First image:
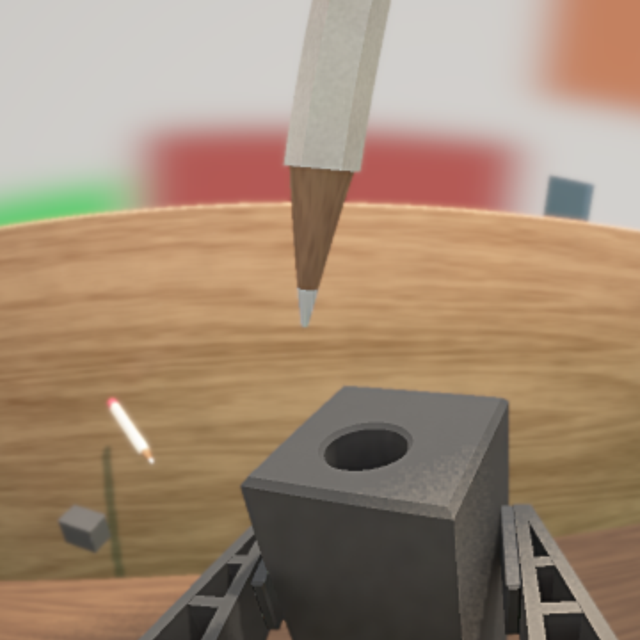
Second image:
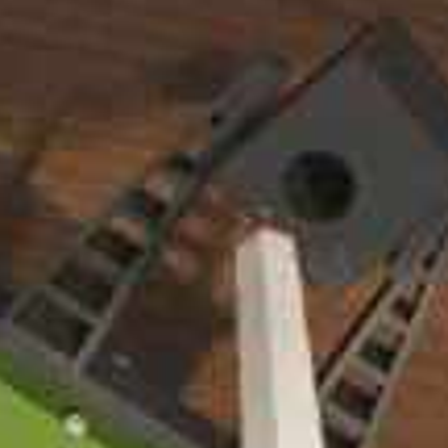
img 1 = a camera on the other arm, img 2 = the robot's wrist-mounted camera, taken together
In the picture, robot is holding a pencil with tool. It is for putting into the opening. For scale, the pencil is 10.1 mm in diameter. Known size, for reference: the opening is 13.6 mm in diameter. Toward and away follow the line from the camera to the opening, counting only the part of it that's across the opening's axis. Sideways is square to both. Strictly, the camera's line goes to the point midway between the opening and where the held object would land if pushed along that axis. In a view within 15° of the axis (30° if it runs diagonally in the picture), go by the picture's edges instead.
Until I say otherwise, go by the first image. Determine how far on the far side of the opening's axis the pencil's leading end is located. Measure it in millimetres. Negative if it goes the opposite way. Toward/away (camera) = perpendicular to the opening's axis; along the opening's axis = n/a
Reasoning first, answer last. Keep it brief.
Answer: The first image: leading end at (304, 325), opening at (365, 444)
The second image: leading end at (263, 210), opening at (317, 188)
Let g be the gap along the axis, d the offset away from the first image's camera, and s the offset to the right in the first image
s ≈ -6.3 mm
In the first image it looks 17.6 mm out along the axis: 0.87 g + 0.48 d + 0.02 s = 17.6
In the second image it looks 7.7 mm out along the axis: 0.28 g - 0.94 d - 0.2 s = 7.7
Solving: g = 20.7 mm, d = -0.7 mm
=> -0.7
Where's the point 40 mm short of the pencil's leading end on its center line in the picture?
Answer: (344, 36)
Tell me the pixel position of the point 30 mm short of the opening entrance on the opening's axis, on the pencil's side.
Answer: (341, 254)
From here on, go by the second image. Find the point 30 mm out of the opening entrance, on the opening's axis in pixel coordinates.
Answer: (291, 233)
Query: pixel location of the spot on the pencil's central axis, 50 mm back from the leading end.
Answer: (273, 333)
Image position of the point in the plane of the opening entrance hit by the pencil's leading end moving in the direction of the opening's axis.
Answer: (283, 181)
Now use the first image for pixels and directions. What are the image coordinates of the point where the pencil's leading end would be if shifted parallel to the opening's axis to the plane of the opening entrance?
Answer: (326, 453)
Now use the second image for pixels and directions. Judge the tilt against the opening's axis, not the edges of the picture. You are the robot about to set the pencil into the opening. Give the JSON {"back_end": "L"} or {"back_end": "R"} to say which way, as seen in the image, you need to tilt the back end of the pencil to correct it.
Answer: {"back_end": "L"}
